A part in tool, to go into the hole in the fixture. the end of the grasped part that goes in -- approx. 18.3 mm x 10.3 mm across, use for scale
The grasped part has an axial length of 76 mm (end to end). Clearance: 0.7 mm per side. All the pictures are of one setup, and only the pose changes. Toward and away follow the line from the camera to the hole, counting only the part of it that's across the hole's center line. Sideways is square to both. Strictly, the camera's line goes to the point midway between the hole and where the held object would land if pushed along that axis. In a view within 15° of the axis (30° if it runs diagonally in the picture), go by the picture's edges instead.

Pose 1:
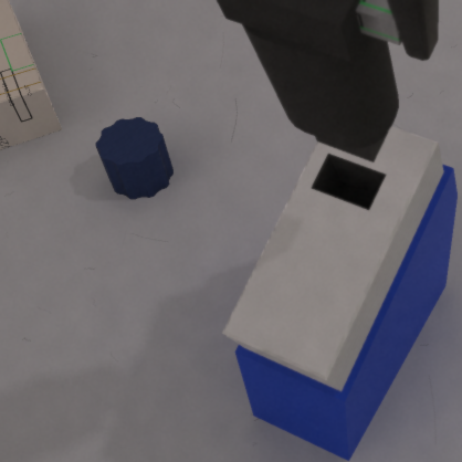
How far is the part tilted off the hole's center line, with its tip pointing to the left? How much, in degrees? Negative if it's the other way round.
1
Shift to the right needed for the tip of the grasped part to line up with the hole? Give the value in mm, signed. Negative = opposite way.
-7
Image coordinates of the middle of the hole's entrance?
(348, 181)
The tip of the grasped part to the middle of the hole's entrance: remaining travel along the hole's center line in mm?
26 mm

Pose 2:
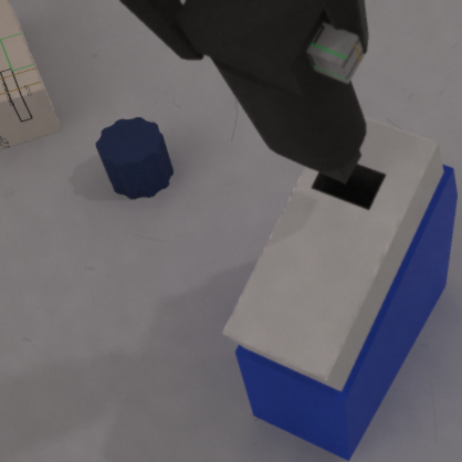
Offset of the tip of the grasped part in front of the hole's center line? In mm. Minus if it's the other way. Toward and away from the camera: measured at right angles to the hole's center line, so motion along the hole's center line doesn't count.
-3
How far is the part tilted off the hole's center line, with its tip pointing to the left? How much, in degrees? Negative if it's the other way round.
0
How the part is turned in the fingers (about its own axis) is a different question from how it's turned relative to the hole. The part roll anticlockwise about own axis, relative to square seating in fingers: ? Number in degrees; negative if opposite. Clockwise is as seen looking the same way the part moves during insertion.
-23
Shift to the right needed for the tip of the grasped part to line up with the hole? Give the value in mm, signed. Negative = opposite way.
3
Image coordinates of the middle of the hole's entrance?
(348, 181)
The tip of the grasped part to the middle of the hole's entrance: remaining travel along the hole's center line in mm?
13 mm

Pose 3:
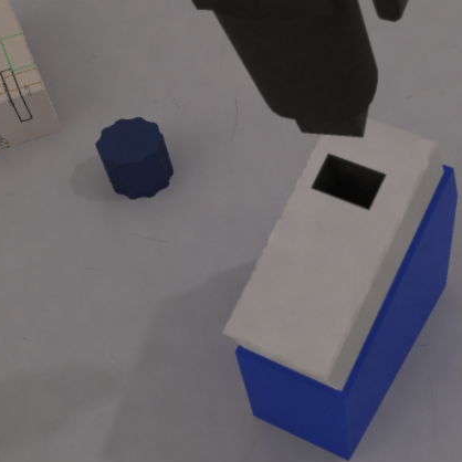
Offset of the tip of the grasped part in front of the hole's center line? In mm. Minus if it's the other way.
-4
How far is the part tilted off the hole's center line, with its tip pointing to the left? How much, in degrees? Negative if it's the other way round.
0
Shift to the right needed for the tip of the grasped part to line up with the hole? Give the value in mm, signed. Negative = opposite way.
-4
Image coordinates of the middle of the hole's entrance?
(348, 181)
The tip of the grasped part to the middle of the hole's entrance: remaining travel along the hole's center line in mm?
31 mm

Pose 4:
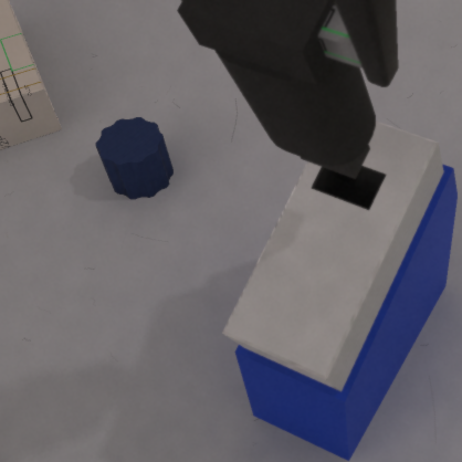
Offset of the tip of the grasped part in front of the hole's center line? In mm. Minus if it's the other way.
0
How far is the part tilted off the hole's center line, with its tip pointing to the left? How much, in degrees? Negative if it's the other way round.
0
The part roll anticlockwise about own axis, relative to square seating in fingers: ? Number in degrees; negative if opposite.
2
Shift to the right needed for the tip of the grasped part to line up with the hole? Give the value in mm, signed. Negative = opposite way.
0
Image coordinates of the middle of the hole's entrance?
(348, 181)
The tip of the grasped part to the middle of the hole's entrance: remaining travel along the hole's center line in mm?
20 mm
